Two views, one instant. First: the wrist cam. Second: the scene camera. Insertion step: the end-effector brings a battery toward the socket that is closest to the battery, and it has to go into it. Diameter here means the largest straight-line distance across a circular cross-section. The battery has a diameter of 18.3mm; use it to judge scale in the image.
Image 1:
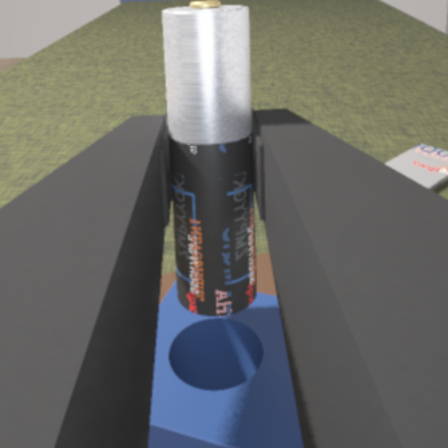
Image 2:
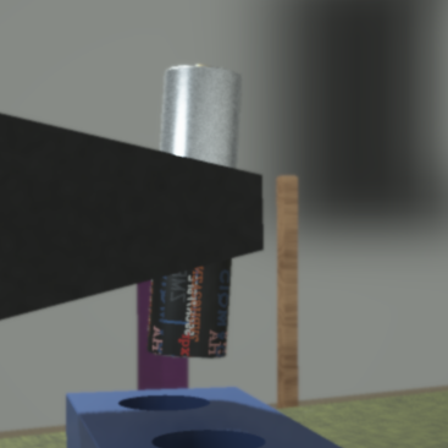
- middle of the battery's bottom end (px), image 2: (186, 354)
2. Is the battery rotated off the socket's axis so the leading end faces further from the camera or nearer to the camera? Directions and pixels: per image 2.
nearer
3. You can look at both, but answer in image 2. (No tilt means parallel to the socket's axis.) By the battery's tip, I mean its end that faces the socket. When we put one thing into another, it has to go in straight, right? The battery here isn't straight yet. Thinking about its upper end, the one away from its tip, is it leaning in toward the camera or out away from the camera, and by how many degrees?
Out away from the camera, 2 degrees.
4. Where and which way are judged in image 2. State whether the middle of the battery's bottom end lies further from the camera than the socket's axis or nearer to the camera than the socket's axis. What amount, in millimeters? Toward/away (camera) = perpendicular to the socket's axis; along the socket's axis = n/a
further, 2 mm
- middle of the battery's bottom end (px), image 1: (217, 292)
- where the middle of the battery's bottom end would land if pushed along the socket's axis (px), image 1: (218, 332)
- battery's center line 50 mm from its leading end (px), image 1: (208, 77)
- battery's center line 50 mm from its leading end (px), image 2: (200, 138)
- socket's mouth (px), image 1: (215, 351)
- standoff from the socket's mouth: 11 mm
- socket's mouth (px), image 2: (164, 402)
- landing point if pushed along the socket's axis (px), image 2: (186, 400)
